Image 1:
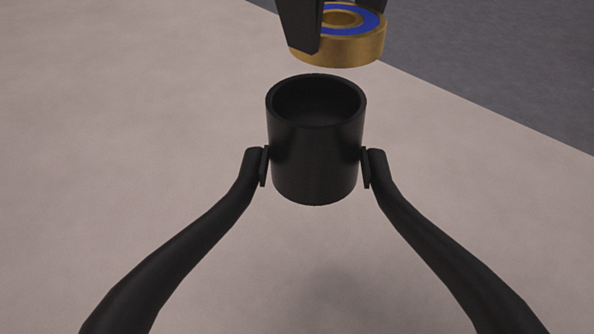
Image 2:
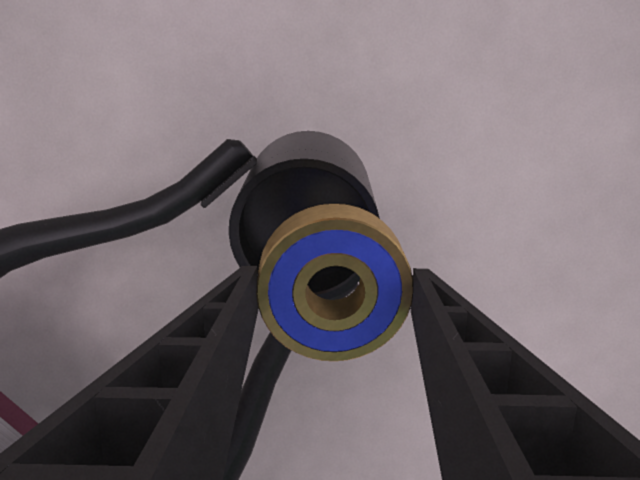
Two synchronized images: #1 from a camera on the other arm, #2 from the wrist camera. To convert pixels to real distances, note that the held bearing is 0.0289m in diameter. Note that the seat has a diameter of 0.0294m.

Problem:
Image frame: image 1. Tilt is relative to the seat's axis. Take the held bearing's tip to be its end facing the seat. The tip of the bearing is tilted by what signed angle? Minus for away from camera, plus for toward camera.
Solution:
+1.7°
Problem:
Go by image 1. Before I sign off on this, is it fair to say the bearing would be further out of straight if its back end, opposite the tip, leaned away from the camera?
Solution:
Yes
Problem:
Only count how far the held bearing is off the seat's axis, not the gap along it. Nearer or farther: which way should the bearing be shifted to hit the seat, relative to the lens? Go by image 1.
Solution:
Nearer
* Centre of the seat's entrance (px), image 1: (315, 98)
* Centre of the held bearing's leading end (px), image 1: (335, 46)
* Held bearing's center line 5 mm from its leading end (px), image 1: (336, 30)
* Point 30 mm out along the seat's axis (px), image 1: (317, 7)
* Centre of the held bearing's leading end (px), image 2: (332, 274)
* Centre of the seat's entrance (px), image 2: (304, 233)
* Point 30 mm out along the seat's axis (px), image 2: (299, 290)
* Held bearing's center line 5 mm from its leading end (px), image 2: (334, 285)
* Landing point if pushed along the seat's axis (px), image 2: (331, 244)
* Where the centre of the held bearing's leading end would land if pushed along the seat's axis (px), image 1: (332, 93)
